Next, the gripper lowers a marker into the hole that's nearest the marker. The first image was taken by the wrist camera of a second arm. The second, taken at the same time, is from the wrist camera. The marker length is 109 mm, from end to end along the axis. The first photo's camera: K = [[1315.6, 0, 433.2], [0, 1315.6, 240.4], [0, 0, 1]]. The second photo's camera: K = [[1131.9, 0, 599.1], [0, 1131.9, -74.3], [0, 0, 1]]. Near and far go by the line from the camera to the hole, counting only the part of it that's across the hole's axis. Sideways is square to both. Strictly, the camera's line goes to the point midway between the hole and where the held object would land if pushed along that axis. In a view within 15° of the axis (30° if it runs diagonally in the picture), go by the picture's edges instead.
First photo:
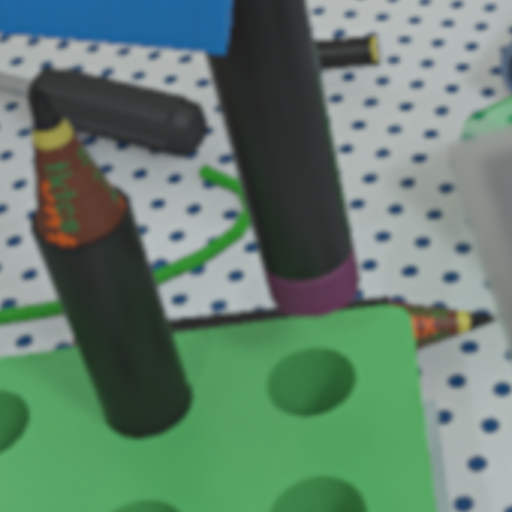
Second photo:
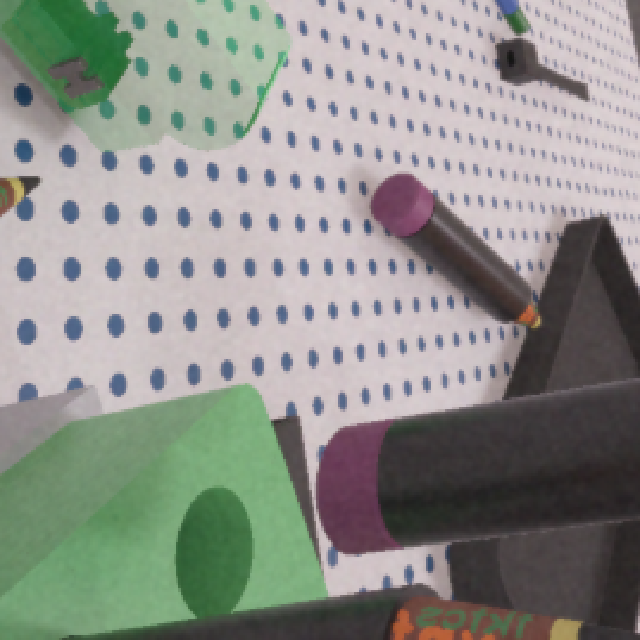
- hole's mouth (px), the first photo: (311, 381)
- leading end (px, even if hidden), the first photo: (315, 287)
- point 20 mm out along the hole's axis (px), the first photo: (295, 312)
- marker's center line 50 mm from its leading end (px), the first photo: (267, 80)
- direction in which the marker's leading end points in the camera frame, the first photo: [0.09, 0.71, 0.70]
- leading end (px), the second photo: (345, 489)
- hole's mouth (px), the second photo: (216, 552)
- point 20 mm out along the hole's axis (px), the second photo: (327, 532)
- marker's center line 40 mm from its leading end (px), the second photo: (588, 454)
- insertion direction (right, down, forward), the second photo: [-0.92, 0.29, 0.27]
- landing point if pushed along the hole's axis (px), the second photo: (223, 512)
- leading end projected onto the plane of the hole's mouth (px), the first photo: (331, 364)
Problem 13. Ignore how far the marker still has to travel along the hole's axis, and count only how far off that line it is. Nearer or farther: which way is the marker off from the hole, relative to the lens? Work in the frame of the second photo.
Farther
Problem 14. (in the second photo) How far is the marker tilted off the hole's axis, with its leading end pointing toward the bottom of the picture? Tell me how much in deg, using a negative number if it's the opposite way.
-2
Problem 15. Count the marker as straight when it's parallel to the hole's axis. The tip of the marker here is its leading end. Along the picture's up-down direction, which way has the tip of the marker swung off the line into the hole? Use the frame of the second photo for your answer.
Upward
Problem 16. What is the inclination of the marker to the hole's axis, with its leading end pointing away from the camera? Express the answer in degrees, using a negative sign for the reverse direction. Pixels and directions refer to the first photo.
2
